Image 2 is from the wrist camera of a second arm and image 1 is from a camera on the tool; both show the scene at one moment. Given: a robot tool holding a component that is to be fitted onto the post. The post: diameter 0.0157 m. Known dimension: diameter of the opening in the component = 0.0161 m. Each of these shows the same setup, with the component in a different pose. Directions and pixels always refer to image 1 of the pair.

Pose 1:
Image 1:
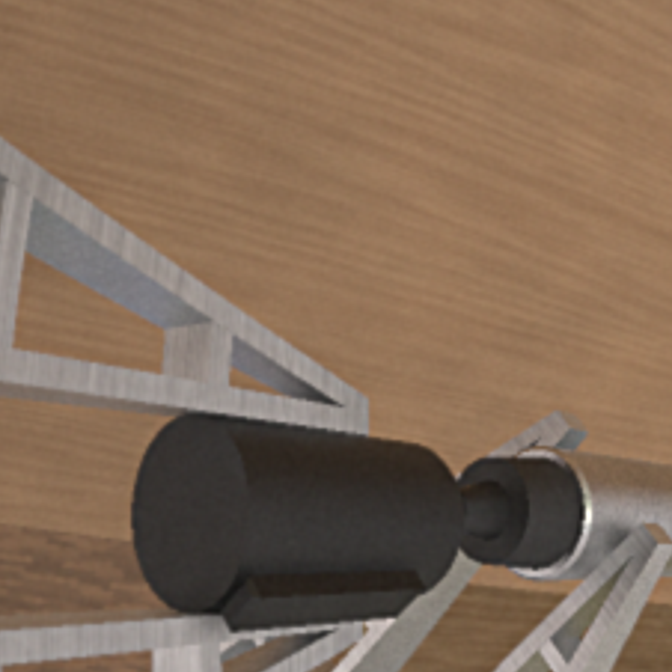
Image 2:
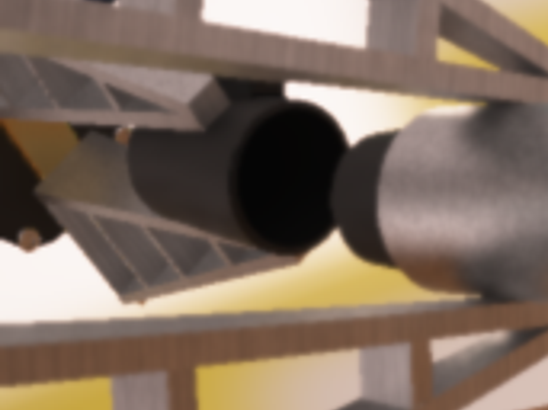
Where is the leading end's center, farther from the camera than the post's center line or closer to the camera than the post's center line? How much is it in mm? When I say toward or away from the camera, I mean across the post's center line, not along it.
Closer, 1.2 mm
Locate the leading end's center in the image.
[403, 520]

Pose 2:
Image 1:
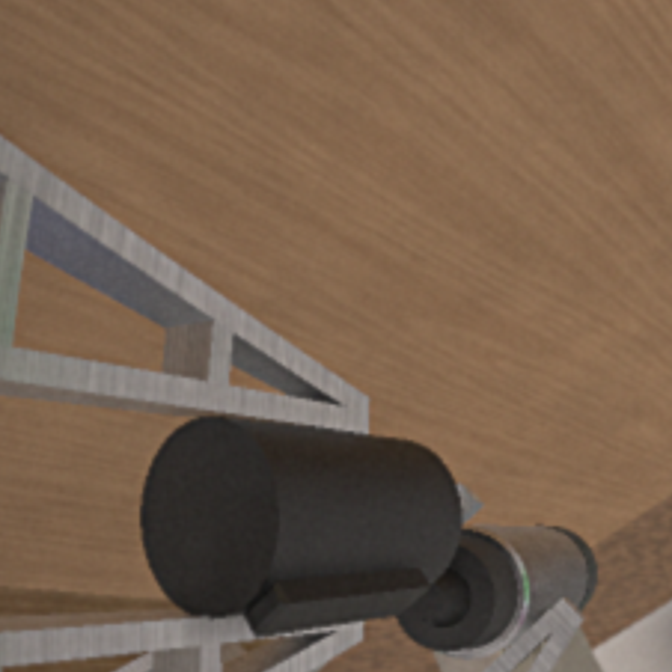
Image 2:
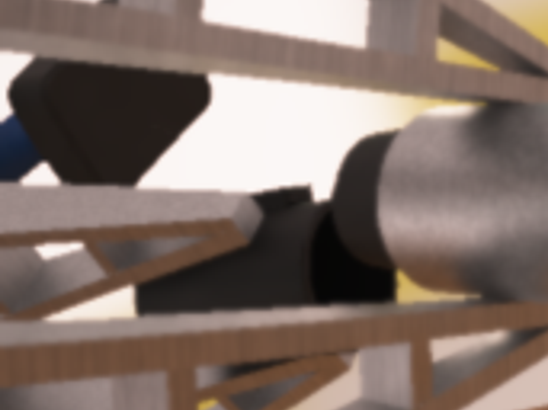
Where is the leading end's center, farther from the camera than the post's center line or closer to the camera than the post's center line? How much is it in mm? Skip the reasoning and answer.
Farther, 1.1 mm
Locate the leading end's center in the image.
[396, 516]

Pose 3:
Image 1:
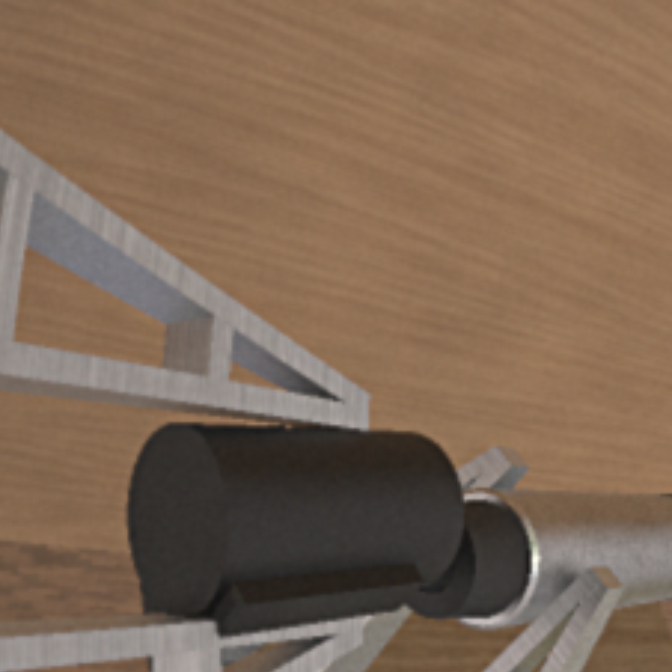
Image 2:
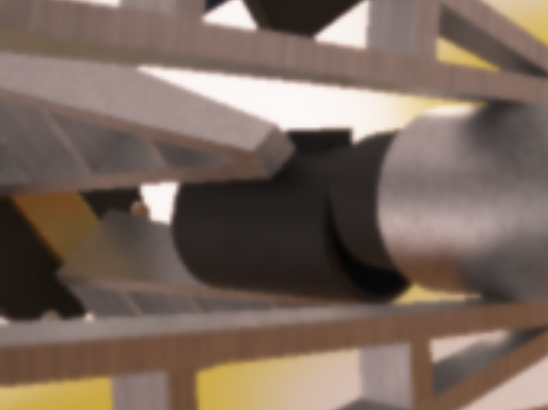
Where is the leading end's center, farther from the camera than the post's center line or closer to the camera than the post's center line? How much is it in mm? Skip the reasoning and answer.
Closer, 2.6 mm
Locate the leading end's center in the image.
[407, 510]

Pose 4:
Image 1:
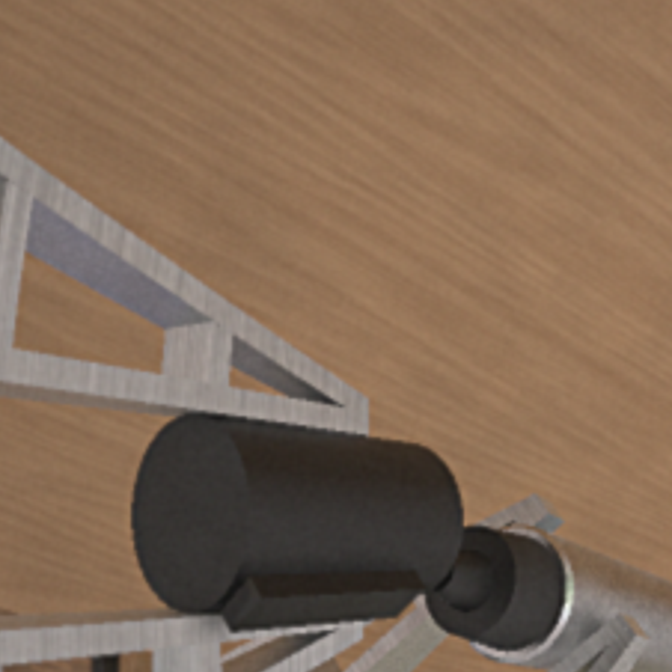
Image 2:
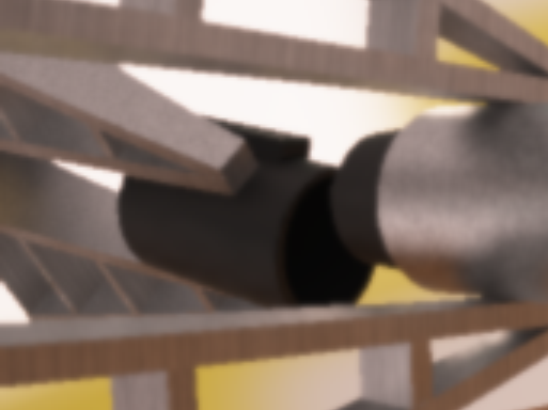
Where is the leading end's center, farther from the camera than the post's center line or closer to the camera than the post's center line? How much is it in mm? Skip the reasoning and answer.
Farther, 3.6 mm
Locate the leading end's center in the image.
[403, 520]

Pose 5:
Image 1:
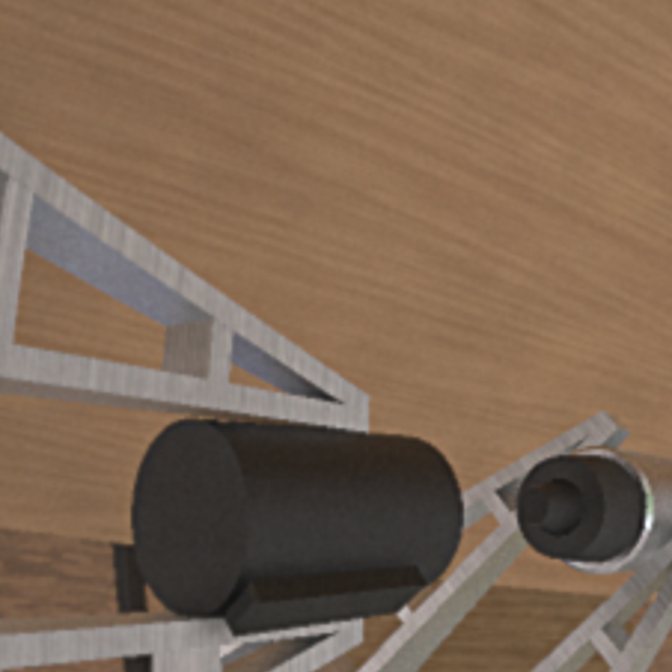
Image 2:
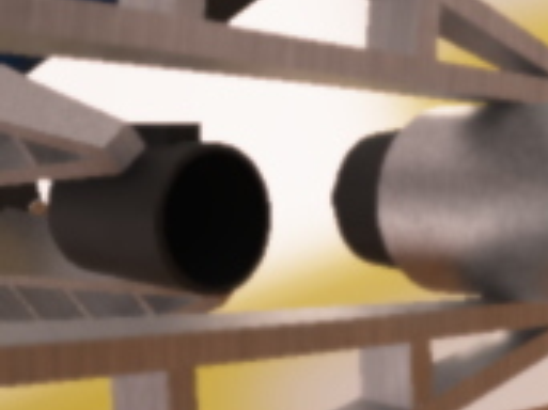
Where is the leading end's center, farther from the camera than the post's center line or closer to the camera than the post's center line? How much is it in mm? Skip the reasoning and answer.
Farther, 5.9 mm
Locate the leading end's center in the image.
[403, 514]
